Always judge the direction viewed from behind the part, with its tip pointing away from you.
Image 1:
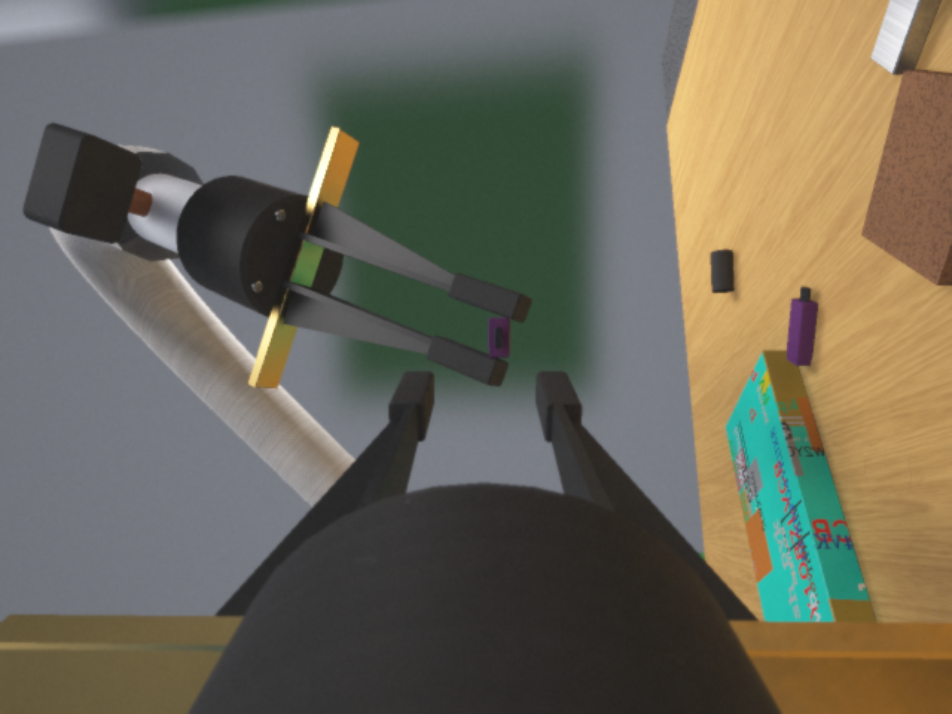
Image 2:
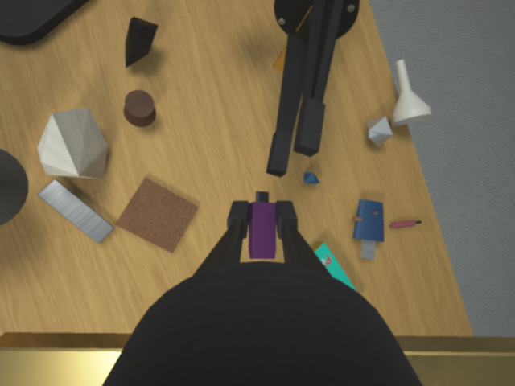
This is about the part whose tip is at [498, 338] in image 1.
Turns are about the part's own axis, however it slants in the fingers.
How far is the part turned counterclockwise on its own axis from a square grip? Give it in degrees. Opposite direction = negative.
-21
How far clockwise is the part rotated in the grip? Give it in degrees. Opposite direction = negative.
21
